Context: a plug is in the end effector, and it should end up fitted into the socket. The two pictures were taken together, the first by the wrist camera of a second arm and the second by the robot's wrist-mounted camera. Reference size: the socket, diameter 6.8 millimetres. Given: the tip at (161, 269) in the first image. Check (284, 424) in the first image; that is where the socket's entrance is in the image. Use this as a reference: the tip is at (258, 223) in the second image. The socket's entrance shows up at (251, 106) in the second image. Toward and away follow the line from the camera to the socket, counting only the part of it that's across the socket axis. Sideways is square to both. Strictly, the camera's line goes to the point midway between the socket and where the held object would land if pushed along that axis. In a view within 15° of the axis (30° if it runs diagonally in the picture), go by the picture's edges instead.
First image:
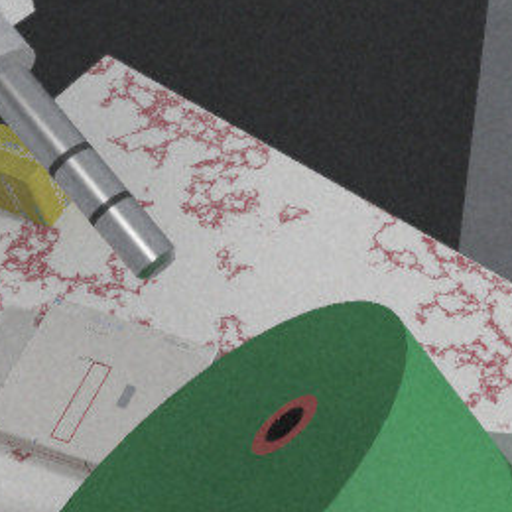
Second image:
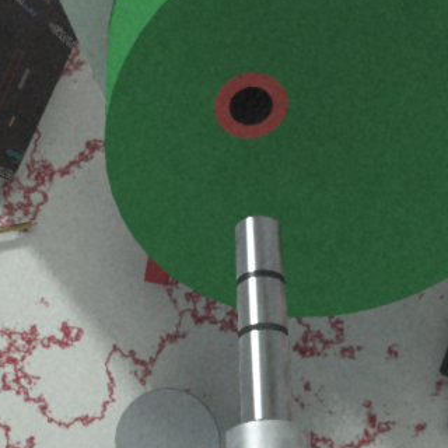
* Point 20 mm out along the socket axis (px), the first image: (188, 318)
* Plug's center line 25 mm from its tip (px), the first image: (28, 109)
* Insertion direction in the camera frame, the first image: [0.56, 0.69, 0.47]
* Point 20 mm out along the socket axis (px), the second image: (265, 182)
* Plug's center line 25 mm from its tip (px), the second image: (266, 395)
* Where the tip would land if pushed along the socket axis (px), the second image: (240, 117)
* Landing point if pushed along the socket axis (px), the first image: (289, 413)
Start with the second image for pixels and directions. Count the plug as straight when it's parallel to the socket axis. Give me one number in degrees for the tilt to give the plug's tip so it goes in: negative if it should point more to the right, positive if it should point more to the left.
+6.1°
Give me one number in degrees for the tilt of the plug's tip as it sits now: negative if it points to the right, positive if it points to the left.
-6.1°
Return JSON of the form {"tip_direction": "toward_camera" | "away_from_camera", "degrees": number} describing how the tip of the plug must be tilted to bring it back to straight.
{"tip_direction": "away_from_camera", "degrees": 18.6}
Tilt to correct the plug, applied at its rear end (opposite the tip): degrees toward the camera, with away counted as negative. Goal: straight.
18.6°
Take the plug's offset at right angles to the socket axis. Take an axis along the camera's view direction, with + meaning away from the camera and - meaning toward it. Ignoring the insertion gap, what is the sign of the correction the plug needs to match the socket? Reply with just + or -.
-
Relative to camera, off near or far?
Far
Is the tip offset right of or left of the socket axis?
Left
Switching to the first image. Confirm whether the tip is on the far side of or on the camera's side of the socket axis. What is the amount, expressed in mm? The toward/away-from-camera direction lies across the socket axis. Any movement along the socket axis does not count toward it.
Far side, 2 mm
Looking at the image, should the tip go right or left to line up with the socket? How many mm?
Left, 2 mm
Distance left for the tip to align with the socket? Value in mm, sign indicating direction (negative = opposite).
2
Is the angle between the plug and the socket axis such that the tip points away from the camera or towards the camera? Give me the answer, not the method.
Towards
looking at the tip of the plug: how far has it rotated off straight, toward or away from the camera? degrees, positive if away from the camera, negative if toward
-19.4°
